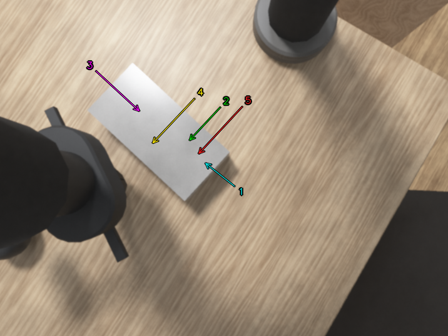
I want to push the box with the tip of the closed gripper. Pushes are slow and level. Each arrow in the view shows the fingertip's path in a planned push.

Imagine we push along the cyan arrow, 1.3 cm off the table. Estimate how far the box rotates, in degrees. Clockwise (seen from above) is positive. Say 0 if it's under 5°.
0
